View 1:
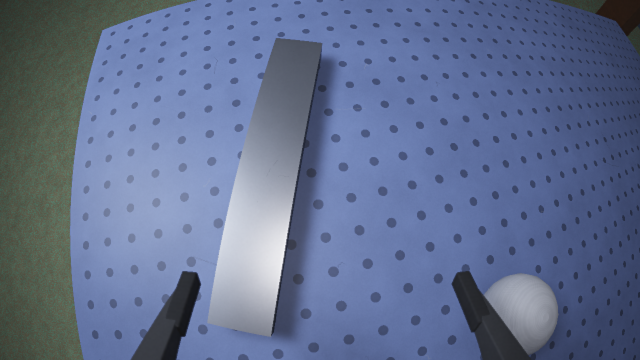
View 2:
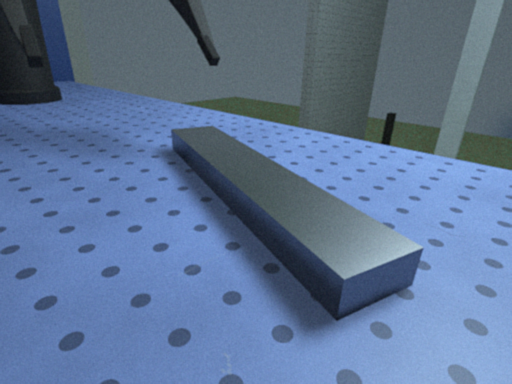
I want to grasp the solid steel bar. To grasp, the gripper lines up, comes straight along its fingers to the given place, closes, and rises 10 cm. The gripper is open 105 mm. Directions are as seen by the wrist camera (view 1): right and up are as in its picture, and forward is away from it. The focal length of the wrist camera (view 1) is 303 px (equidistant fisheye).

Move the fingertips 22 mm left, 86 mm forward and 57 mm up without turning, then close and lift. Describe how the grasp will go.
It's held firmly, and lifts cleanly.

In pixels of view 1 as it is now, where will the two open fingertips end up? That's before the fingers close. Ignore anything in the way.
(216, 153) and (370, 156)
